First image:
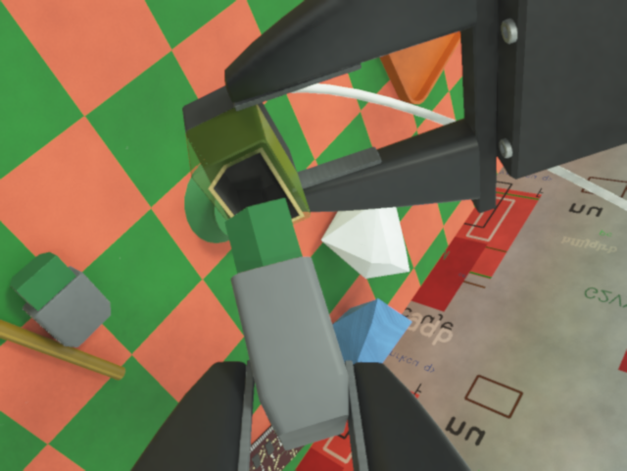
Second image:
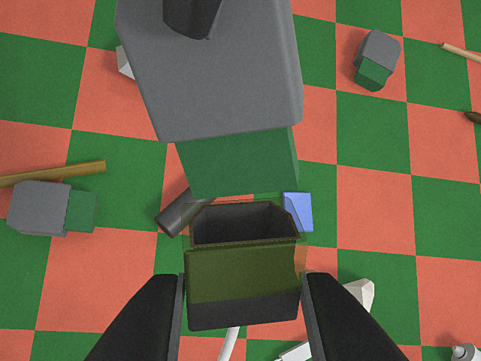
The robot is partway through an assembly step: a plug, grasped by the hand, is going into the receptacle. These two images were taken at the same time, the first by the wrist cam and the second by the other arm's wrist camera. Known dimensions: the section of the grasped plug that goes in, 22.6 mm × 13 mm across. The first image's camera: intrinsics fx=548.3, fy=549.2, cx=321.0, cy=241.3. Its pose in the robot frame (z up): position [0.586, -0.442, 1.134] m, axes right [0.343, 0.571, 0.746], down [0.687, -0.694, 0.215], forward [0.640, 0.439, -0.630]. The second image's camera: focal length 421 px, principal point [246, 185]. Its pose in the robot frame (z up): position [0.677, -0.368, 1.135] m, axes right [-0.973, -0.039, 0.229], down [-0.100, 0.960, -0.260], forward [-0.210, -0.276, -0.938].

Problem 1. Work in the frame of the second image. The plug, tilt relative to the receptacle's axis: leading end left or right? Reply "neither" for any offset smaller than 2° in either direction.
right

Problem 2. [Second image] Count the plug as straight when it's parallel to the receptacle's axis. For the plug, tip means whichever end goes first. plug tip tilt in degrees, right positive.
15

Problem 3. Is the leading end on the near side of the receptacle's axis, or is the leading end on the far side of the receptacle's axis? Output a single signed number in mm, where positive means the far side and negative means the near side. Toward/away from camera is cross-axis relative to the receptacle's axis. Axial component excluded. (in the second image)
0.8

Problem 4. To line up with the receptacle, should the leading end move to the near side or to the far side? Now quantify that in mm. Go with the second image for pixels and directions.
near side, 0.8 mm

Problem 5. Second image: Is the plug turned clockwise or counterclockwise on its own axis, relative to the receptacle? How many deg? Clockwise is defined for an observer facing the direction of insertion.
clockwise, 17°

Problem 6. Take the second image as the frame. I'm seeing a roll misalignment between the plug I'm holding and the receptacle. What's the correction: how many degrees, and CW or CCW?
17° CCW

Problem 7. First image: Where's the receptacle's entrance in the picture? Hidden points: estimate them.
[255, 197]

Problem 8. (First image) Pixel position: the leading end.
[258, 231]

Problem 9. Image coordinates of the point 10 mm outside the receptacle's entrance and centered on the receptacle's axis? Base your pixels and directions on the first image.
[262, 227]

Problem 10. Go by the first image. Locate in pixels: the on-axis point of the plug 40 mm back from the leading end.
[308, 411]

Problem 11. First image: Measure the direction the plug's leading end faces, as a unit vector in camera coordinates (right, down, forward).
[-0.28, -0.86, 0.44]

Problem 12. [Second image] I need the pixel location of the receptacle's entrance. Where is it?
[241, 221]

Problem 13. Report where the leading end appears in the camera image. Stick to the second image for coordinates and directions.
[248, 178]

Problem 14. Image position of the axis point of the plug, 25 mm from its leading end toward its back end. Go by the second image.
[220, 70]

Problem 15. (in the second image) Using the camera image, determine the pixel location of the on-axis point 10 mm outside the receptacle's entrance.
[243, 186]

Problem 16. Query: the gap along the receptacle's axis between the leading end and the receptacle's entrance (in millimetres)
11.8 mm

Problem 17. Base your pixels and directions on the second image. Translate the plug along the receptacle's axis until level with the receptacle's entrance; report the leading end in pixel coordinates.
[246, 219]

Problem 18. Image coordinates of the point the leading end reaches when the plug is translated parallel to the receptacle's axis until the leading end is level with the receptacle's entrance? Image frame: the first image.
[250, 195]
